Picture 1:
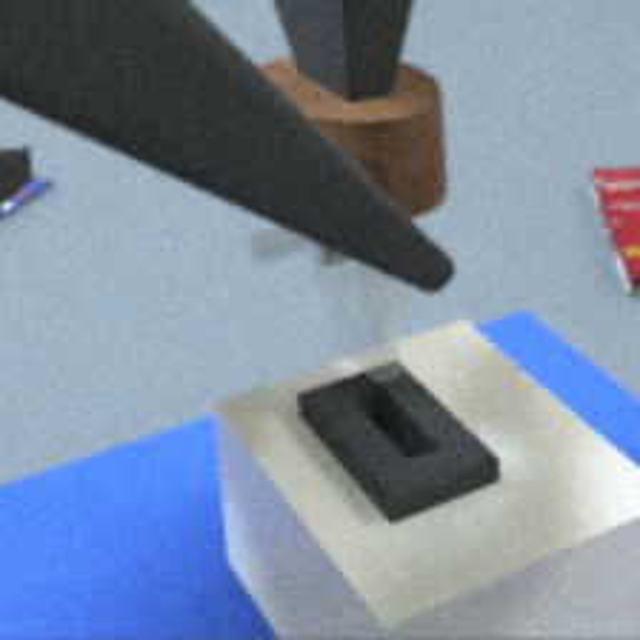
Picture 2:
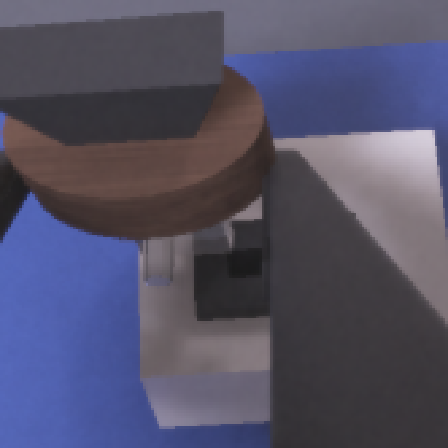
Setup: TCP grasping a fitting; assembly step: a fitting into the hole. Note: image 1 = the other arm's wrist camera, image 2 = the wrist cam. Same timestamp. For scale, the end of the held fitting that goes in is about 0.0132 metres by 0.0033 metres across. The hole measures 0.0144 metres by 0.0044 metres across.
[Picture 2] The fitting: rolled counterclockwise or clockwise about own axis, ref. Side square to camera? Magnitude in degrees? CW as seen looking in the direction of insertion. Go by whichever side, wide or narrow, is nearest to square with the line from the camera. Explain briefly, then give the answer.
Across its tip, its midline runs from (146, 247) to (231, 242)
Square to the camera, that would run from (149, 263) to (227, 226)
So it's rolled about 24° clockwise
Answer: clockwise, 24°
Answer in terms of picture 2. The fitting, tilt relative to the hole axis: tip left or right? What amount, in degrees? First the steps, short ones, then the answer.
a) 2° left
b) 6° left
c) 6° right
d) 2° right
Tip at (188, 245)
50 mm back along its center line: (104, 64)
If it were straight, that would be at (147, 61)
The difference has a component of 43.6 px left
At about 9.08 px/mm, that's 43.6 / 9.08 = 4.8 mm
Its tail end leans asin(4.8 / 50) = 6° that way, so its tip points right
Answer: c
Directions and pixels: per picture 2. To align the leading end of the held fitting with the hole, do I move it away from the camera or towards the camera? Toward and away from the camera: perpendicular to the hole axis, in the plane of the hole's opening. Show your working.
Picture 2: tip at (188, 245), hole at (276, 261)
Picture 1: tip at (367, 359), hole at (394, 422)
Let g be the gap along the axis, d the offset away from picture 2's camera, and s the offset to the right in picture 2
s ≈ -12.3 mm
In picture 2 it looks 3.2 mm out along the axis: 0.39 g + 0.92 d + 0.08 s = 3.2
In picture 1 it looks 8.0 mm out along the axis: 0.81 g + 0.32 d - 0.49 s = 8.0
Solving: g = 0.8 mm, d = 4.2 mm
Answer: towards
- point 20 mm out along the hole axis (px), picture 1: (390, 276)
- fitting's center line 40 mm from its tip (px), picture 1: (341, 57)
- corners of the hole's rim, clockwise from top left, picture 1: (350, 398), (382, 387), (441, 447), (407, 460)
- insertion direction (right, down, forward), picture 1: [0.00, 0.91, 0.42]
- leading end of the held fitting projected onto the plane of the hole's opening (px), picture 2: (189, 247)
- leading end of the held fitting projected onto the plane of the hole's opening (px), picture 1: (367, 364)
